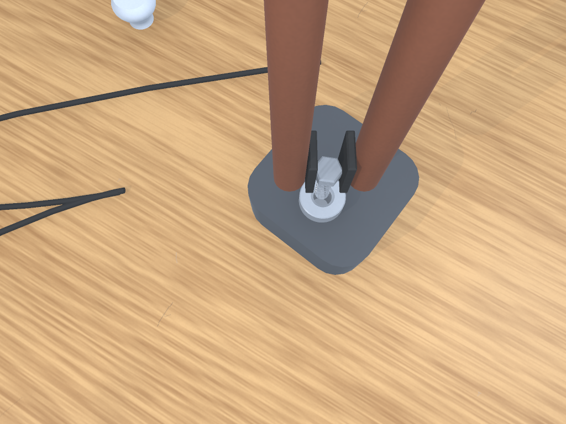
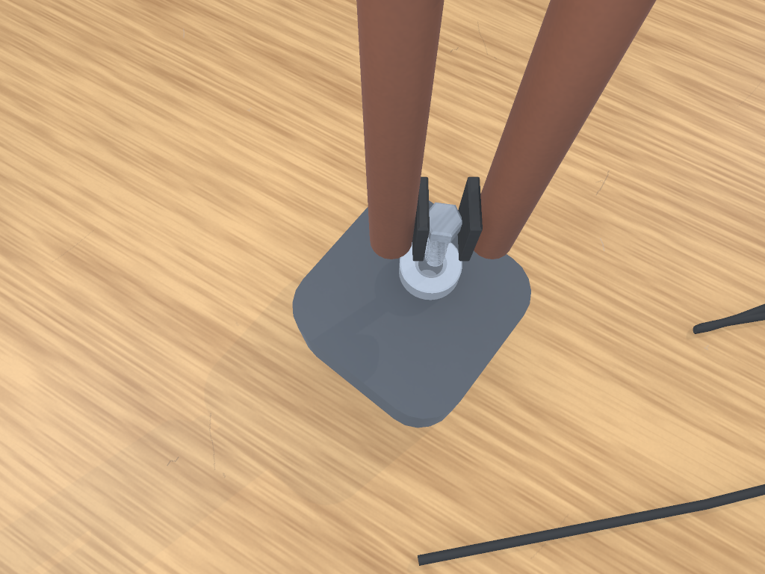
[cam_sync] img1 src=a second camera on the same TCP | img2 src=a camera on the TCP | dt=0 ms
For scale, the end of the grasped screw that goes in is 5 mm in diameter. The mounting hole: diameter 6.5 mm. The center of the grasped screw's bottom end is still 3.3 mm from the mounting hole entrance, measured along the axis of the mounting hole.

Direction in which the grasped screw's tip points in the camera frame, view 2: [0.00, 0.34, 0.94]
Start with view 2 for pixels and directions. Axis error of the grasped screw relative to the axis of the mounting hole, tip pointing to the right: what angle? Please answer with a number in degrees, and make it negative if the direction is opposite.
0
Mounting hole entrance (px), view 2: (430, 262)
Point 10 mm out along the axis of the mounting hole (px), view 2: (434, 247)
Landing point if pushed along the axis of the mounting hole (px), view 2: (433, 263)
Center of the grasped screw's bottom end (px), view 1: (321, 192)
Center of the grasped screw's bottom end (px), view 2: (434, 258)
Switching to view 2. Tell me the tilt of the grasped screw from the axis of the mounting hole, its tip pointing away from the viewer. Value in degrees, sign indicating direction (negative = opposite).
0
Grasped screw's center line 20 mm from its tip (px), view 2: (442, 223)
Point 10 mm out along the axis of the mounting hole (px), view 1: (325, 186)
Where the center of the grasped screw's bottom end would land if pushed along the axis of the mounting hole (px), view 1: (320, 195)
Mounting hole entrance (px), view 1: (322, 195)
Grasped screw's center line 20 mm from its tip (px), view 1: (327, 172)
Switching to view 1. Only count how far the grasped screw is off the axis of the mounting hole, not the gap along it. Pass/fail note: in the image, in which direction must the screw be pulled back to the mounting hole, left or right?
Right
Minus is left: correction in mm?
0.6 mm
